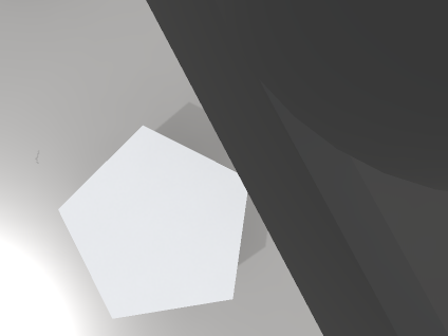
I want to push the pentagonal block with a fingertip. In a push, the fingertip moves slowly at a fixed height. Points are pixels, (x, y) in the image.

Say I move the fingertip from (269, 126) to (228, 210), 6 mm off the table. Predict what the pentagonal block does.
It slides, and turns clockwise by about 15° (seen from above).
